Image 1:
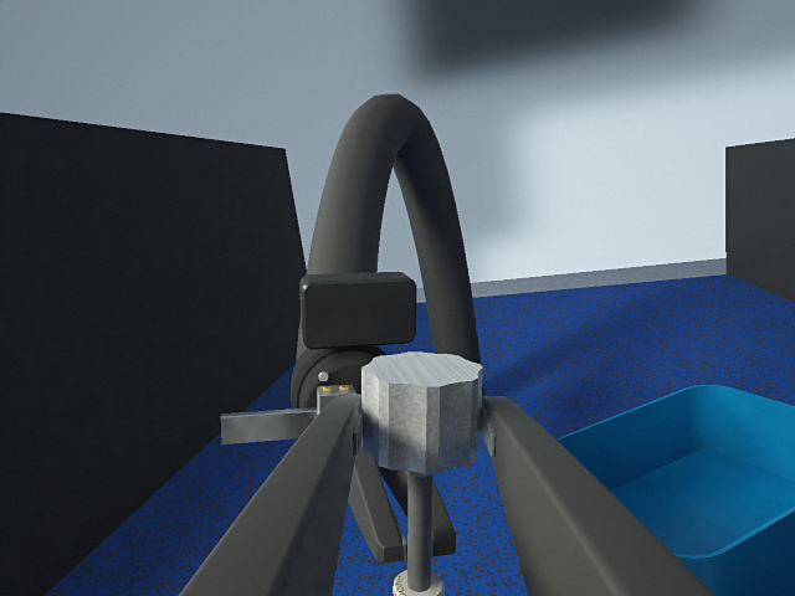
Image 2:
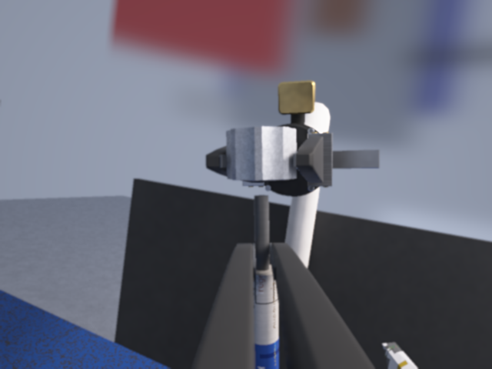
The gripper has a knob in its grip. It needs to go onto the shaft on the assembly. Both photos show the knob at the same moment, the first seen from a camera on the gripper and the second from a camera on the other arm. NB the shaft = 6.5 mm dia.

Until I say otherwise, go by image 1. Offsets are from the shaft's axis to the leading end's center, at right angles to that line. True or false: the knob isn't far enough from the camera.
True
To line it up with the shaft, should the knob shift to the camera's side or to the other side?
the other side
